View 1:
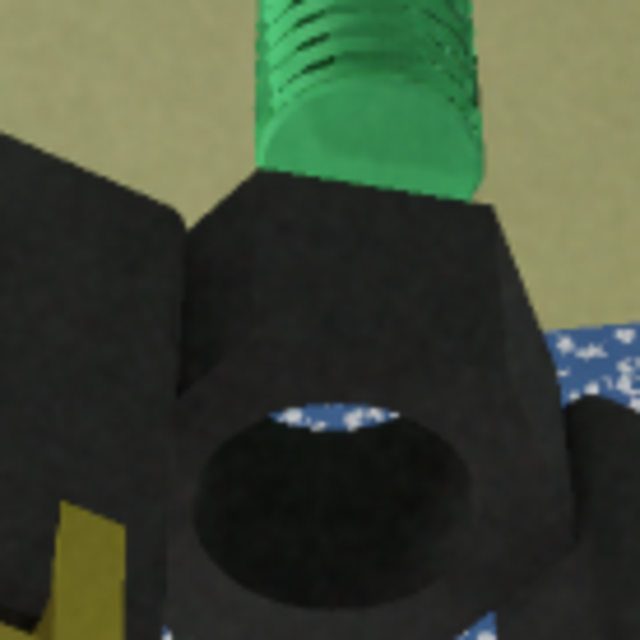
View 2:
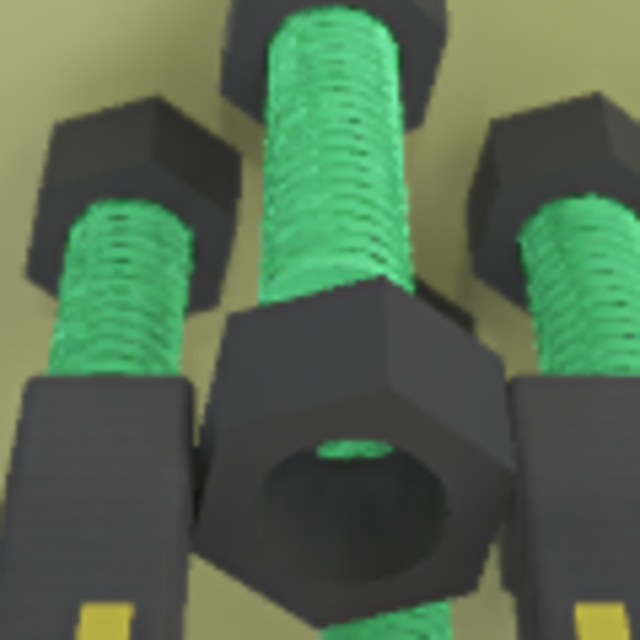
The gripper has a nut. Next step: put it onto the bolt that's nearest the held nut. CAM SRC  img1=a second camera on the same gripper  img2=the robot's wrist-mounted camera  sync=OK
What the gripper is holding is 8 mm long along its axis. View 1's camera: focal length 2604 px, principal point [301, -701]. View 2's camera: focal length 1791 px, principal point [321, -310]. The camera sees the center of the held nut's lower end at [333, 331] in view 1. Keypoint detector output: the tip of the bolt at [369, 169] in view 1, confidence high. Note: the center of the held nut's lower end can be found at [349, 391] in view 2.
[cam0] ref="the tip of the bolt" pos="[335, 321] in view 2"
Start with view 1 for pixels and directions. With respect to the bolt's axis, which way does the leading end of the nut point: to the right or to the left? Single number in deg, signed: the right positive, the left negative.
0
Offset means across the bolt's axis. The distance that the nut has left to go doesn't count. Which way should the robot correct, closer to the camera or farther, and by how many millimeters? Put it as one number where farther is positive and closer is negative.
-1.3 mm
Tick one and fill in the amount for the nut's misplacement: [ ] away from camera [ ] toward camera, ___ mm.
Away from camera, 1.3 mm
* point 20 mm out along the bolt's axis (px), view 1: [383, 574]
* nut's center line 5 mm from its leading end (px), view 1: [334, 433]
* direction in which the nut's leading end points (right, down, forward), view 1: [0.00, -0.41, 0.91]
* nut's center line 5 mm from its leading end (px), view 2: [350, 460]
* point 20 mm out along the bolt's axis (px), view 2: [338, 603]
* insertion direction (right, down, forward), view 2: [0.00, -0.41, 0.91]
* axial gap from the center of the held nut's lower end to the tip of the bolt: 7.6 mm
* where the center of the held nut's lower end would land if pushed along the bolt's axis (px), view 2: [347, 296]
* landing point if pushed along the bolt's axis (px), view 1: [331, 193]
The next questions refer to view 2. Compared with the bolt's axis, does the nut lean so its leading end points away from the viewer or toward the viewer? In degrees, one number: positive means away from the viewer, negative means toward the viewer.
0
